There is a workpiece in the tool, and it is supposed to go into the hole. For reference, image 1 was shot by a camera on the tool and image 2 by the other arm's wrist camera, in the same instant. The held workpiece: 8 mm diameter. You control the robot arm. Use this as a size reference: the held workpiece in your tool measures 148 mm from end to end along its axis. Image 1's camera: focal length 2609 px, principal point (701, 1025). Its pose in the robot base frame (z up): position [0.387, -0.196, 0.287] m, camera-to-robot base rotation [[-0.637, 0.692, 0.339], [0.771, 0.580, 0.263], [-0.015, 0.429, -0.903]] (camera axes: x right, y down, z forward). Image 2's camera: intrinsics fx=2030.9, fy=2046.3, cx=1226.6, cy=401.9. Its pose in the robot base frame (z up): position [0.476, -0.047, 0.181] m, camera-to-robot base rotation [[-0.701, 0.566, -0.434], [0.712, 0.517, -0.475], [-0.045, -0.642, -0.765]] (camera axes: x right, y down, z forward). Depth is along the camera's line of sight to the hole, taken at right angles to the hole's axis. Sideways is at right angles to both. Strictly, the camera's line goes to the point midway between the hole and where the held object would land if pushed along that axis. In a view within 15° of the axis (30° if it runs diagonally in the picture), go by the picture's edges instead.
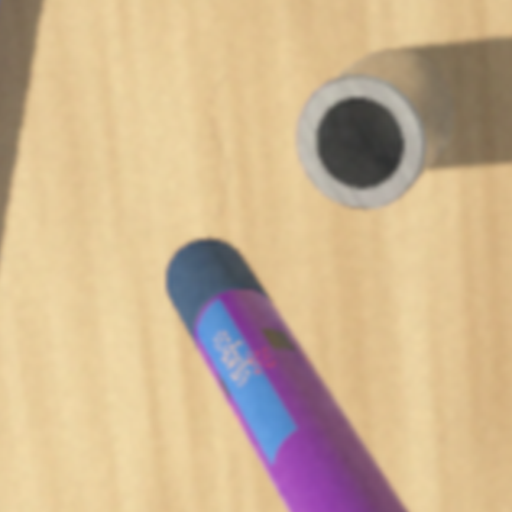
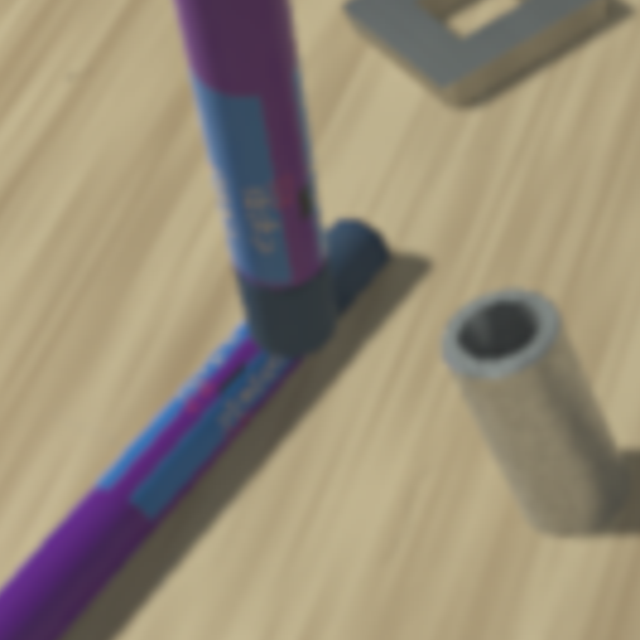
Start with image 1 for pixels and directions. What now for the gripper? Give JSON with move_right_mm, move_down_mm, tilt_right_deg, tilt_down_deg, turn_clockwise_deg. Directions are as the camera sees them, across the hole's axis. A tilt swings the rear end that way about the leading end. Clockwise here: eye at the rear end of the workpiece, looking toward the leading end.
{"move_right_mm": 13.4, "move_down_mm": -10.5, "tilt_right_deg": -21, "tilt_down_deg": -10, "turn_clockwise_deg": 0}
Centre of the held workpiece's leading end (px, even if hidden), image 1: (205, 276)
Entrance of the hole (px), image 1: (360, 143)
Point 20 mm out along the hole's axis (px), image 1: (329, 170)
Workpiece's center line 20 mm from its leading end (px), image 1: (252, 354)
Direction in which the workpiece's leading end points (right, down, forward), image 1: [-0.35, -0.56, 0.75]
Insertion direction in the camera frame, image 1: [0.01, -0.43, 0.90]
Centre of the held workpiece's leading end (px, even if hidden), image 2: (293, 325)
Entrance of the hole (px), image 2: (499, 330)
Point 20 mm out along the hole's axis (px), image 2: (432, 190)
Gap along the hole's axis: 12 mm
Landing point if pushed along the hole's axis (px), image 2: (338, 403)
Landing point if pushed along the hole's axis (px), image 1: (227, 256)
